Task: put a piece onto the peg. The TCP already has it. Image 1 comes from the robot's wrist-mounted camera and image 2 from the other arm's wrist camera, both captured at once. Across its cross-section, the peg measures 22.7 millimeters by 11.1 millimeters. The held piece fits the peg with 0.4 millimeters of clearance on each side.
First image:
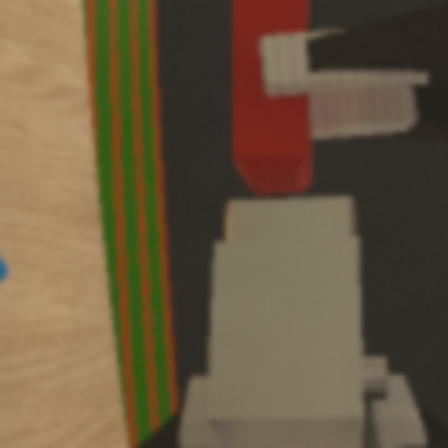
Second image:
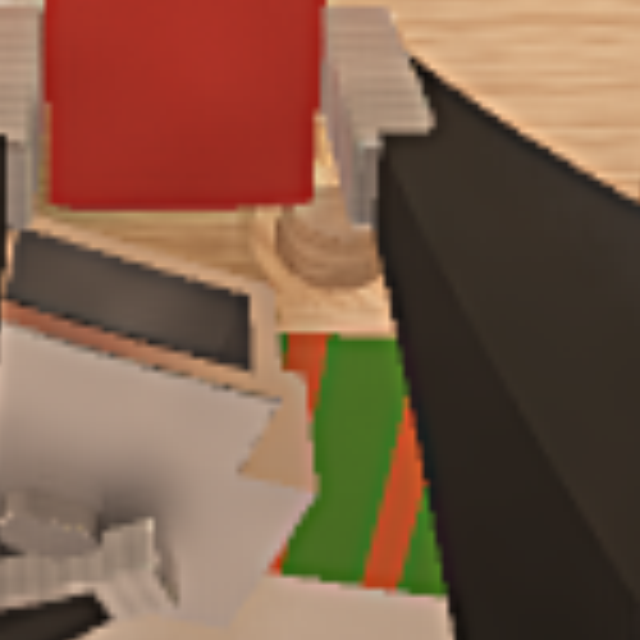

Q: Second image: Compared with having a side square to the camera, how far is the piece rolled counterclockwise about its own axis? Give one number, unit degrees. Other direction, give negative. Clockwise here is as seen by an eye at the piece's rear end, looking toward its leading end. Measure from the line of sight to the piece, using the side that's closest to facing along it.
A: -14
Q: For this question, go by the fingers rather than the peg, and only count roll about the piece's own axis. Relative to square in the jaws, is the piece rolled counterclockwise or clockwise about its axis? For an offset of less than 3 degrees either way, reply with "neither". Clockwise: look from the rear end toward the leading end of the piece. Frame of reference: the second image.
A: Counterclockwise
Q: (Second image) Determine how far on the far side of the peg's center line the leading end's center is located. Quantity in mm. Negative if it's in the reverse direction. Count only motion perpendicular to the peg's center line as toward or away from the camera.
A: -3.6
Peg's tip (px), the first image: (275, 183)
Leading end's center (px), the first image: (298, 245)
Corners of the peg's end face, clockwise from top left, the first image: (247, 173), (296, 171), (300, 193), (257, 194)
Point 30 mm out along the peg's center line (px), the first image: (278, 375)
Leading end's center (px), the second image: (132, 299)
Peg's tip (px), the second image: (178, 188)
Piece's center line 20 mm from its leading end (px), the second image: (62, 441)
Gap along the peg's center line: 10.2 mm
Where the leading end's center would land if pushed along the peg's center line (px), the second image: (133, 210)
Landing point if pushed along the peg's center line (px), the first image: (296, 178)
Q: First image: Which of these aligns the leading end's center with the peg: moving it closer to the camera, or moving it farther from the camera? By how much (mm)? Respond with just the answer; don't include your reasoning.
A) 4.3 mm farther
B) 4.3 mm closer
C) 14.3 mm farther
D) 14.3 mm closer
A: A
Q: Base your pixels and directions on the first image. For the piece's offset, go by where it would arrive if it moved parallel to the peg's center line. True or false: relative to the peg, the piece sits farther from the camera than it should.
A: False
